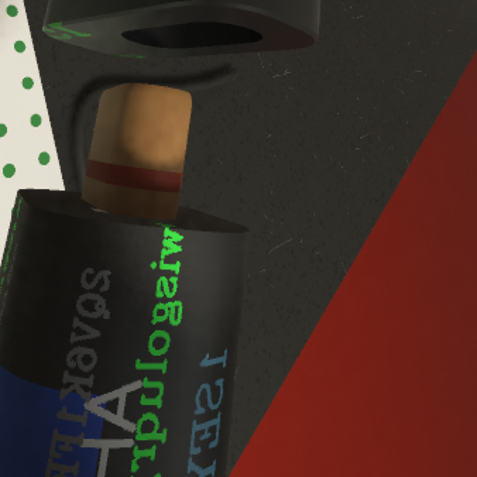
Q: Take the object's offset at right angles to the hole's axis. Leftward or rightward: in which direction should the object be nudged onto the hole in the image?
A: Rightward
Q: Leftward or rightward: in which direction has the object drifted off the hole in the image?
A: Leftward
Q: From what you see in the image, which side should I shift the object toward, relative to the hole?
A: The right
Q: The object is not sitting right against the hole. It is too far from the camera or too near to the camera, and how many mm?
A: Too far from the camera, by 8.7 mm.
